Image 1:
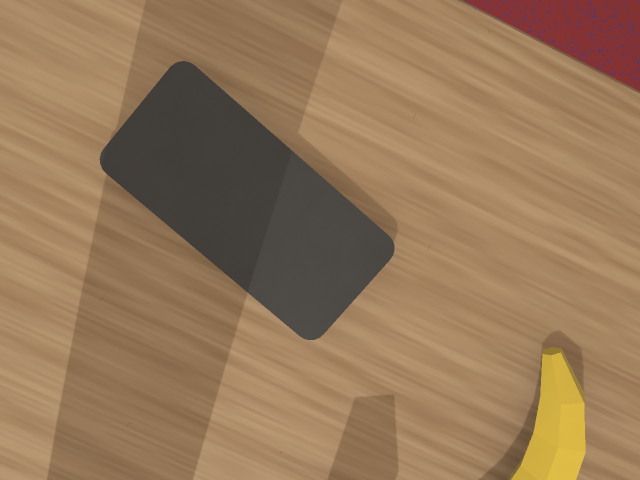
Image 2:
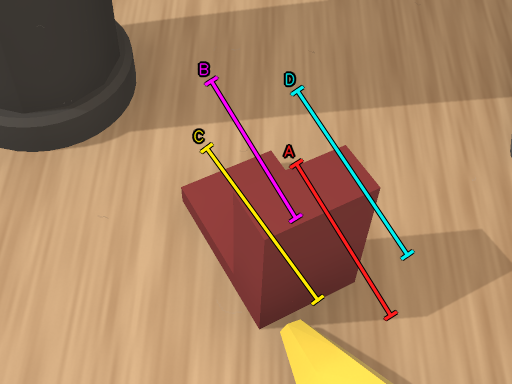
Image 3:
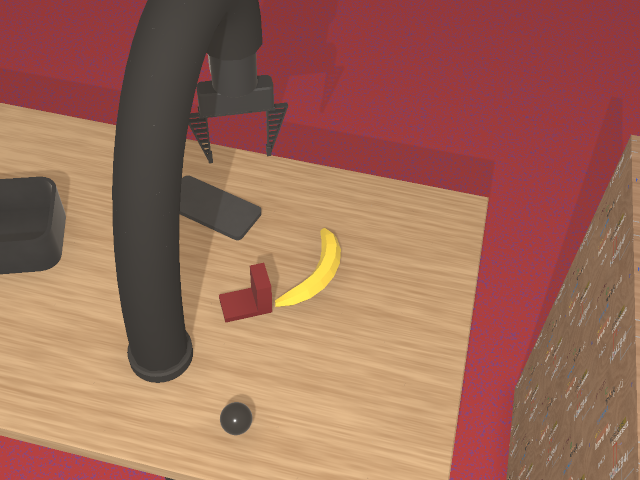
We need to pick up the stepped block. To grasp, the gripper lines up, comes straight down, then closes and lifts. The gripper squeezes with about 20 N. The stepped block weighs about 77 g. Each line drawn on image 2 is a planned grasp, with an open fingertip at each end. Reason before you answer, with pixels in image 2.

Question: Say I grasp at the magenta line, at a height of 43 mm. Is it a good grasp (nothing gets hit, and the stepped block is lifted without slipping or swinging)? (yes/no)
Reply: Open fingertips: (211, 81) and (295, 218)
Way in: a finger hits the stepped block at (315, 192).
Answer: no
